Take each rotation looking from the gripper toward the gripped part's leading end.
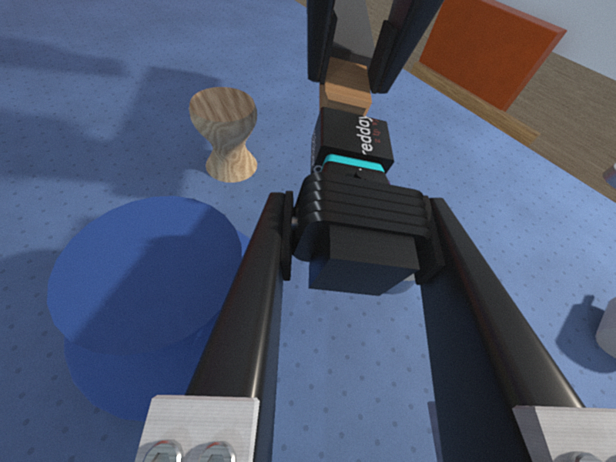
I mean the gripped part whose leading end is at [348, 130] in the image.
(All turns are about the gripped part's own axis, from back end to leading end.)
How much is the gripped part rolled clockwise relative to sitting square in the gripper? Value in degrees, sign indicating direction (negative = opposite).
12
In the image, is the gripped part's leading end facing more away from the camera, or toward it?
away
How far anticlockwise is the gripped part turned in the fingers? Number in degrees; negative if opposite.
-12
